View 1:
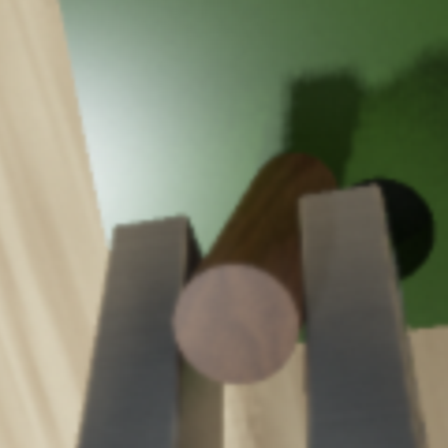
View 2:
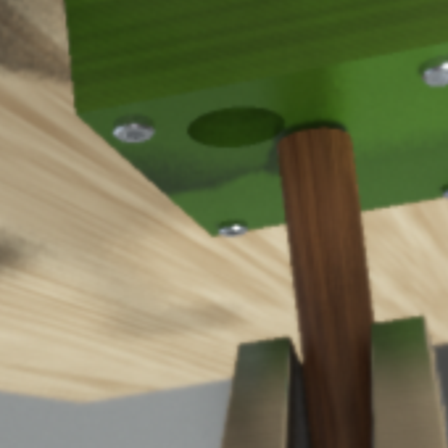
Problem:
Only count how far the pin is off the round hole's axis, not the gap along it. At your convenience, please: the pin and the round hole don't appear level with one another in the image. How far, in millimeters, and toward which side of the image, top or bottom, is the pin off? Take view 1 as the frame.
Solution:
Toward the top, 5 mm

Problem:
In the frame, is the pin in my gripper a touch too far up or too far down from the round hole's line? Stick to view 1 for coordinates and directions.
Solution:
up

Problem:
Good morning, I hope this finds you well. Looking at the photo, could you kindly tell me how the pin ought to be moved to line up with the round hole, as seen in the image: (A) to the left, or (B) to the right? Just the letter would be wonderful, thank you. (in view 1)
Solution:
B
